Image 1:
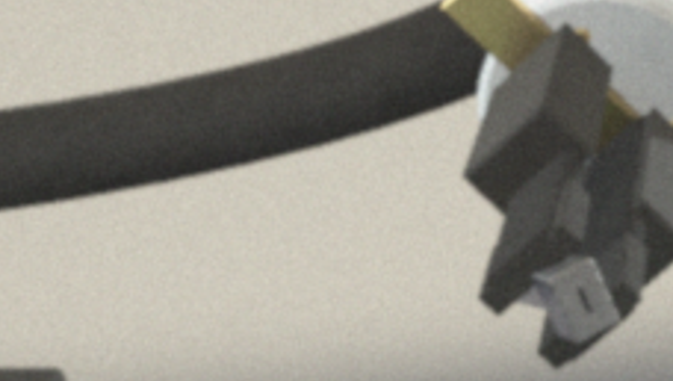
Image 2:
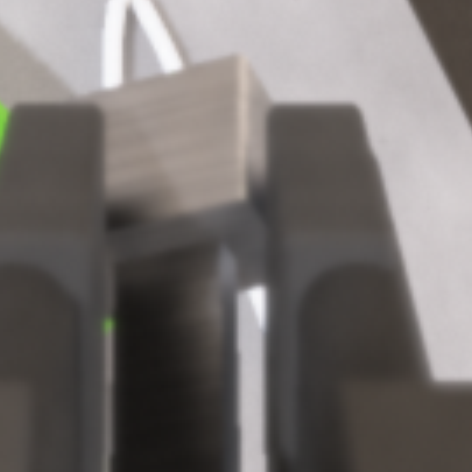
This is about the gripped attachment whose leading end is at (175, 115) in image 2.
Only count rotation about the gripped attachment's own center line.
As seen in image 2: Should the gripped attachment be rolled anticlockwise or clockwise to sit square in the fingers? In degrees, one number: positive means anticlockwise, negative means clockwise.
-22

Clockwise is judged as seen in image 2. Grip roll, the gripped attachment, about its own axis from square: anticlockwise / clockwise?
Anticlockwise
